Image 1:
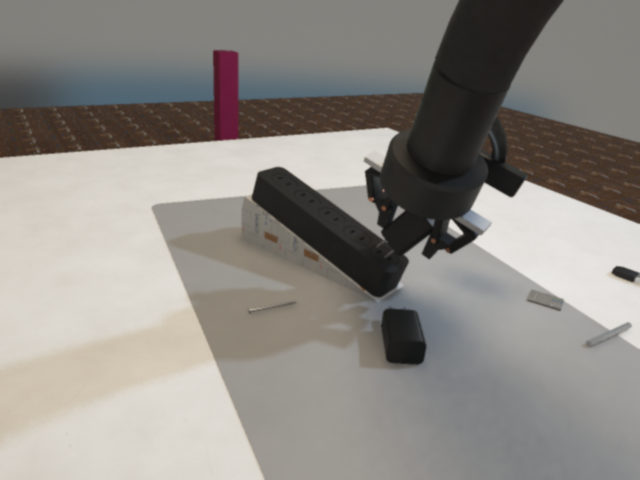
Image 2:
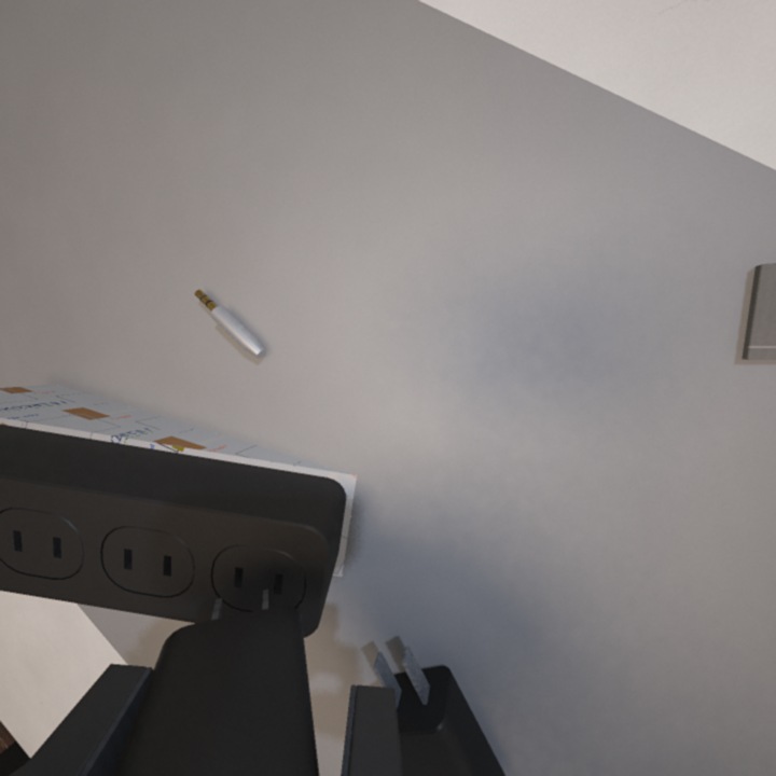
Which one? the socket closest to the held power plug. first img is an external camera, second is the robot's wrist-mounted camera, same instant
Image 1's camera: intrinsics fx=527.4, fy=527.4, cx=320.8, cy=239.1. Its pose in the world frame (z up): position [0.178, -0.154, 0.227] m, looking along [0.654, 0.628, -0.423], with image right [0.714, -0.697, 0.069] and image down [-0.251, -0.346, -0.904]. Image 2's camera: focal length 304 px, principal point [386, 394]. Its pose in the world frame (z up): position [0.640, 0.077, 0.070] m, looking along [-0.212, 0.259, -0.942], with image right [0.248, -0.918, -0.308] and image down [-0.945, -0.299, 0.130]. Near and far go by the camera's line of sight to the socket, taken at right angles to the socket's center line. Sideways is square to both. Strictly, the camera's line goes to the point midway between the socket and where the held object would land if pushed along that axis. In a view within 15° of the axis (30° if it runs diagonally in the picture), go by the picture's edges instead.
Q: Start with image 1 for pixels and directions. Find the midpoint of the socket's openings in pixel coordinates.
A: [384, 255]
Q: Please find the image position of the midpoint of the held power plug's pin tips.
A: [381, 251]
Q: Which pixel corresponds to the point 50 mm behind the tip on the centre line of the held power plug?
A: [418, 222]
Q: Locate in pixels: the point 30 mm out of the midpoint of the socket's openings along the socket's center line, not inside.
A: [395, 230]
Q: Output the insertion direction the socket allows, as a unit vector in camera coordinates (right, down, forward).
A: [-0.28, 0.78, 0.56]
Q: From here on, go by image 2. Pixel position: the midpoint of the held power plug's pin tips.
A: [242, 602]
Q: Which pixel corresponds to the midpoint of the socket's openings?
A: [258, 580]
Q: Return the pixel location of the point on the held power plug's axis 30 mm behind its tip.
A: [230, 710]
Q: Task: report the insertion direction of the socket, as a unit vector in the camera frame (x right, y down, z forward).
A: [0.04, -0.18, 0.98]
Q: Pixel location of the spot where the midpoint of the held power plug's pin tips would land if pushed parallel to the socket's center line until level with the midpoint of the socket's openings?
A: [250, 590]
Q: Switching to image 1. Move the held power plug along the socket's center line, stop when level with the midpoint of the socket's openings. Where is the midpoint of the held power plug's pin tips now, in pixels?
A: [380, 255]
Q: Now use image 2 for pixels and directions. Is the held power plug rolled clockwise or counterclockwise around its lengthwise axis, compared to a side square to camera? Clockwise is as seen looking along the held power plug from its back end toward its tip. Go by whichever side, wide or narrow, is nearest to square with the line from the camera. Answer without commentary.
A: Counterclockwise
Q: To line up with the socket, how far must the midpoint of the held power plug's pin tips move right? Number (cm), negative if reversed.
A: 0.07
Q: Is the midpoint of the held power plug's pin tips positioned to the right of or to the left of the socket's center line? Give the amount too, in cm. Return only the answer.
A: Left, 0.07 cm
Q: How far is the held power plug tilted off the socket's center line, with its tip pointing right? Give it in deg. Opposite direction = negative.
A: -18
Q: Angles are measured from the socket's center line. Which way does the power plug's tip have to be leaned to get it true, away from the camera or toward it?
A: Toward
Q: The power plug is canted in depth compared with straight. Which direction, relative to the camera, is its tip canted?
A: Away from the camera
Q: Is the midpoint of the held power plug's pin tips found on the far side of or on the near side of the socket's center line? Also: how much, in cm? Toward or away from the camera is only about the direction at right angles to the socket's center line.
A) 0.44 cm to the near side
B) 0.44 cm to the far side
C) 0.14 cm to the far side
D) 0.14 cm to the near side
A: B
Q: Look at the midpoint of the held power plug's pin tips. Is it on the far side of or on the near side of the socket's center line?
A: Far side
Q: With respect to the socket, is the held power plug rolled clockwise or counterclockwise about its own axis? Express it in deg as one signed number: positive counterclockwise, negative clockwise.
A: 4
